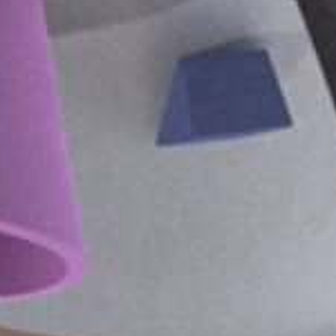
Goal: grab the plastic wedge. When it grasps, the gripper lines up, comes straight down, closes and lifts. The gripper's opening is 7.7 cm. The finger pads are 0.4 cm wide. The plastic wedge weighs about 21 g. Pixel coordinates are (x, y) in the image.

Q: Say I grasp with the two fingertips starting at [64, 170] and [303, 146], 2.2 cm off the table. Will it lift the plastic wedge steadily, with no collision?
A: No.
